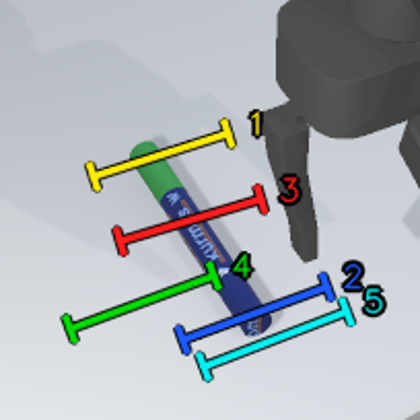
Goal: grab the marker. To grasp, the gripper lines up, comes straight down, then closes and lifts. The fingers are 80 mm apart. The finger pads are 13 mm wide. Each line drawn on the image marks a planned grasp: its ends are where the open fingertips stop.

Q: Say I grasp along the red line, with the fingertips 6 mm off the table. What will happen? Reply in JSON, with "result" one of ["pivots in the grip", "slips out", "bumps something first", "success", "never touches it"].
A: {"result": "success"}
